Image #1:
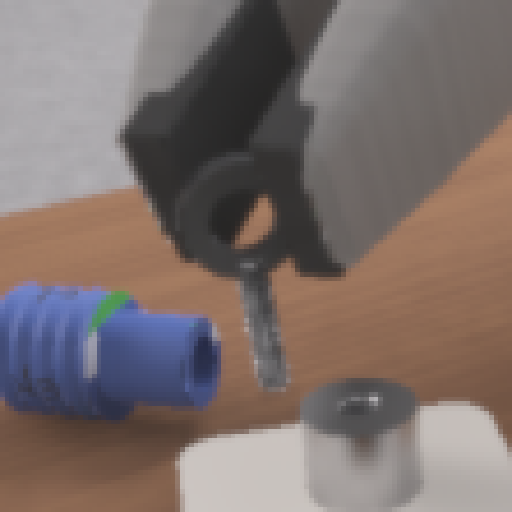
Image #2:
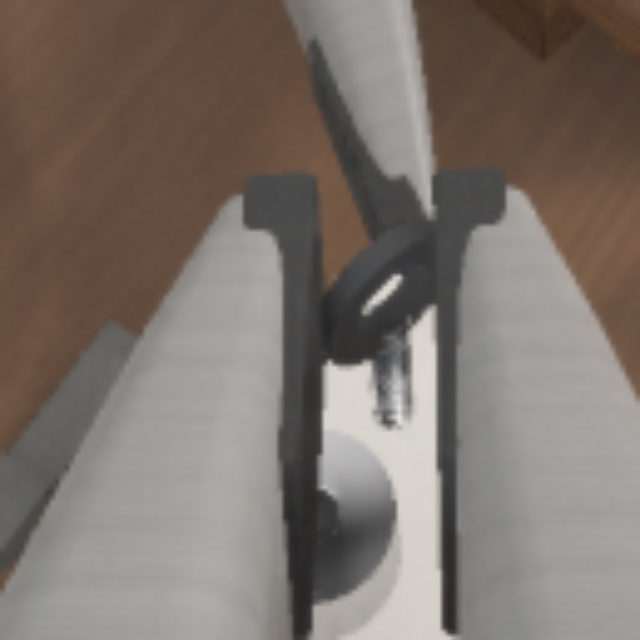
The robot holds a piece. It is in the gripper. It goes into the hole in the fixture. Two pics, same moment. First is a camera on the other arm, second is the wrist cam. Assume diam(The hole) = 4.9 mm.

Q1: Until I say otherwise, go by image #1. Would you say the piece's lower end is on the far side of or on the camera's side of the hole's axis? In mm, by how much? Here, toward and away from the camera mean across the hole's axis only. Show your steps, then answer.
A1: Image #1: bottom at [274, 383], hole at [358, 406]
Image #2: bottom at [393, 410], hole at [313, 513]
Let g be the gap along the axis, d the offset away from image #1's camera, and s the offset to the right in image #1
s ≈ -10.3 mm
In image #1 it looks 3.7 mm out along the axis: 0.87 g + 0.49 d + 0.02 s = 3.7
In image #2 it looks 6.4 mm out along the axis: 0.31 g - 0.92 d - 0.23 s = 6.4
Solving: g = 5.8 mm, d = -2.4 mm
Answer: 2.4 mm to the camera's side

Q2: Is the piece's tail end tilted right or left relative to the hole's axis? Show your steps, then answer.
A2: Bottom at [274, 383]
20 mm back along its center line: [245, 236]
If it were straight, that would be at [254, 230]
The difference has a component of 9.8 px left
At about 8.81 px/mm, that's 9.8 / 8.81 = 1.1 mm
Its tail end leans asin(1.1 / 20) = 3° that way, so its bottom points right
Answer: Left

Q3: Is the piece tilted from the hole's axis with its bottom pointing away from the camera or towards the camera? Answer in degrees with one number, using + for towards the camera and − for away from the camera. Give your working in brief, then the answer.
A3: Bottom at [274, 383]
20 mm back along its center line: [245, 236]
If it were straight, that would be at [254, 230]
The difference has a component of 4.7 px towards the camera
At about 3.22 px/mm, that's 4.7 / 3.22 = 1.5 mm
Its tail end leans asin(1.5 / 20) = 4° that way, so its bottom points away from the camera
Answer: -4

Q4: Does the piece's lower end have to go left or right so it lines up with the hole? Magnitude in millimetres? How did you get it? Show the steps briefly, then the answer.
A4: Bottom at [274, 383], hole at [358, 406]
Gap along the axis ≈ 5.8 mm
Pushed straight in, it lands at [280, 423]
Its miss has a component of 80.3 px left
Scale that way ≈ 7.82 px/mm
Offset = 80.3 / 7.82 = 10.3 mm
Answer: 10.3 mm right

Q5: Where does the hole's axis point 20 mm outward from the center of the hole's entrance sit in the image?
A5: [346, 262]

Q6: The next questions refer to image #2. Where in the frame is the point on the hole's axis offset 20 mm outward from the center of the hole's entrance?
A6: [296, 437]

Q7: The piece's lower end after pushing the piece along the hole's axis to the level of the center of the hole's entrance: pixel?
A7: [395, 433]

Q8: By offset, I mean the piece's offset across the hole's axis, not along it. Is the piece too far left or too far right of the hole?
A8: right

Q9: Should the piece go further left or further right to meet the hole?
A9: left

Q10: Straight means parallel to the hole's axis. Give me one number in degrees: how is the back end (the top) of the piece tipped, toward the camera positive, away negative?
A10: -5°

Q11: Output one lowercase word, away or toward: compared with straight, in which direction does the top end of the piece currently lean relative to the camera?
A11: away
